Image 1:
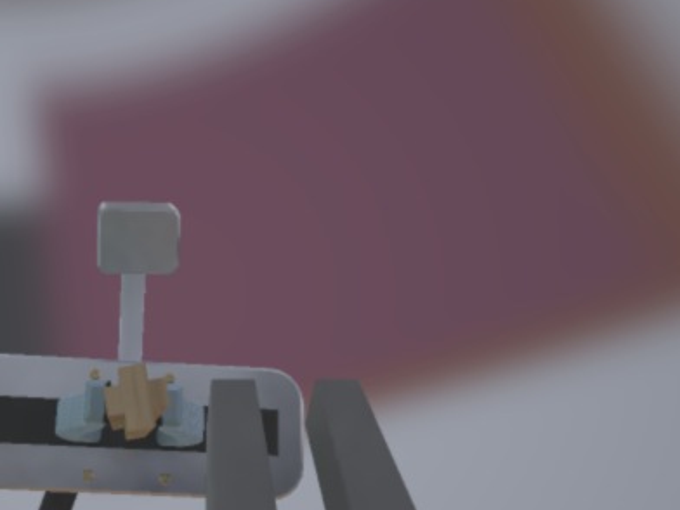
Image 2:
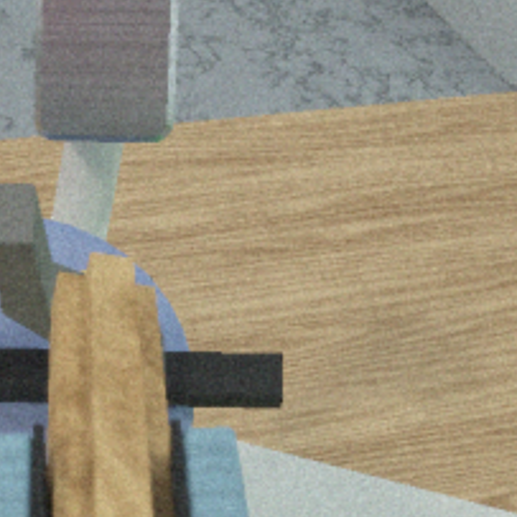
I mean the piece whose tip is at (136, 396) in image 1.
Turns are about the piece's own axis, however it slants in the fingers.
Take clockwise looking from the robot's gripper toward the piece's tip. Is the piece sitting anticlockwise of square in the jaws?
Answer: No
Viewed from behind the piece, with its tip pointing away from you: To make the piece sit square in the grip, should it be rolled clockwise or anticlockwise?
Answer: Anticlockwise
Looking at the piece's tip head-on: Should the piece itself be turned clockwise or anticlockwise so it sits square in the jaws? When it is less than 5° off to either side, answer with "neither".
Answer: Clockwise
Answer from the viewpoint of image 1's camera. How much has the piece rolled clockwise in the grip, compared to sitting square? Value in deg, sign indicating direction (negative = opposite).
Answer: -13
